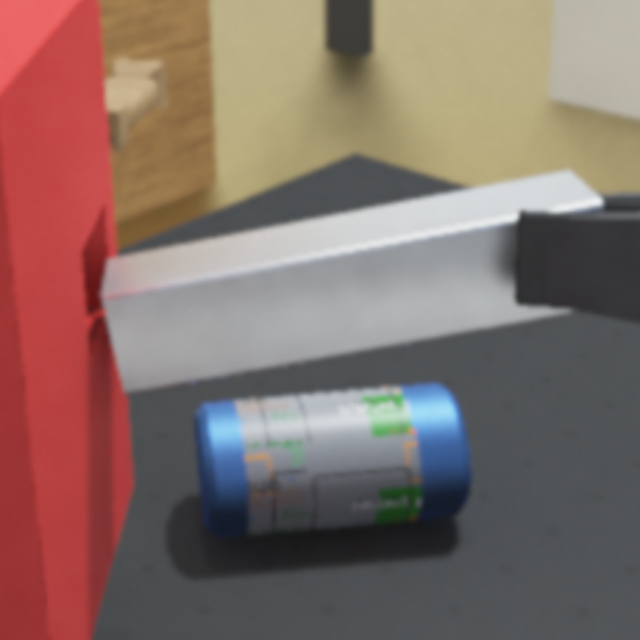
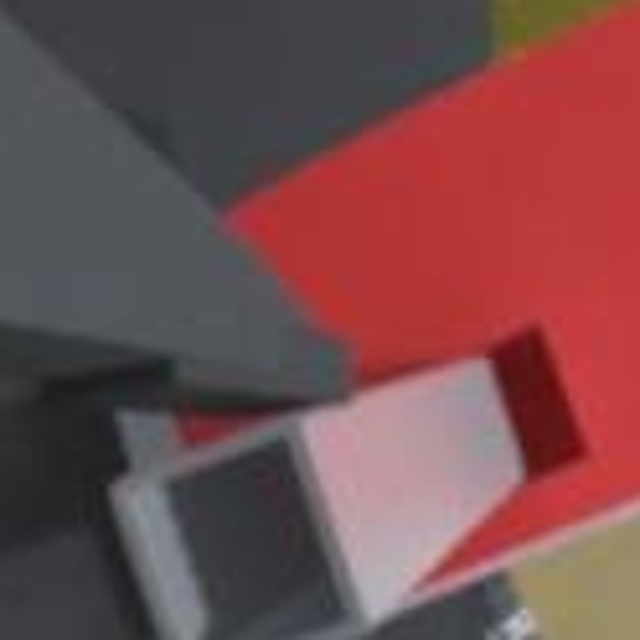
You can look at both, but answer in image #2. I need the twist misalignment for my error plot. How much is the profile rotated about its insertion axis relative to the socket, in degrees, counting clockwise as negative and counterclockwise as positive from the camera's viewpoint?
-5°

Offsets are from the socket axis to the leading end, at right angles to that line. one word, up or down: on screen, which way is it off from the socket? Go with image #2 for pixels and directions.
down

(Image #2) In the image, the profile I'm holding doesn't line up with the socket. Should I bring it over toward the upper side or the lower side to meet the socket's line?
upper

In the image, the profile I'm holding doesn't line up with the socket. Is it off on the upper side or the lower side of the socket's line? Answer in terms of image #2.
lower

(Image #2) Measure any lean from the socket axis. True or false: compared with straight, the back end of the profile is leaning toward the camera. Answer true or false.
true

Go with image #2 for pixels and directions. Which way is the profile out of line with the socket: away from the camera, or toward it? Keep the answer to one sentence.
It is out of line away from the camera.

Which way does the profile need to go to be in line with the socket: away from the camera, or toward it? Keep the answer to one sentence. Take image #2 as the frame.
It needs to go toward the camera.

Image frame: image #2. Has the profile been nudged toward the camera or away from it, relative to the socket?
Away from it

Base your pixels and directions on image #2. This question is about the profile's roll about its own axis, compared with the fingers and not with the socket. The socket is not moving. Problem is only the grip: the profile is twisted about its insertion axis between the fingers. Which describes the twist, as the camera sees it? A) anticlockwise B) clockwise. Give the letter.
A

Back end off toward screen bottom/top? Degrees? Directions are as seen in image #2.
Toward screen bottom, 5°

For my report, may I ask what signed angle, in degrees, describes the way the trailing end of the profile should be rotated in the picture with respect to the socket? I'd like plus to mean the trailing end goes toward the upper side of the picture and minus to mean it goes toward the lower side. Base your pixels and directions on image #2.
+5°

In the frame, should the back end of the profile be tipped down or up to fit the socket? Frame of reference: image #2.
up
